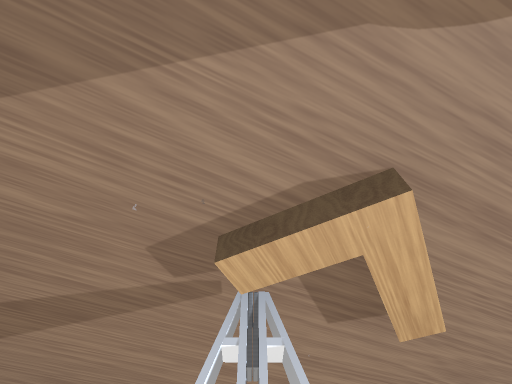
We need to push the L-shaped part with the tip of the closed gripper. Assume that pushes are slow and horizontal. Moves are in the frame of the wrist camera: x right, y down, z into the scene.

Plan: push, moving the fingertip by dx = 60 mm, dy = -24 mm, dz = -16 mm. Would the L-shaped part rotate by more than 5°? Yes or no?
No

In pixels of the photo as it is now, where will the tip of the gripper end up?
(403, 253)

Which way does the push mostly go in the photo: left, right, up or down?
right

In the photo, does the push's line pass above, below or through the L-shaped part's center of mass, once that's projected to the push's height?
Through it
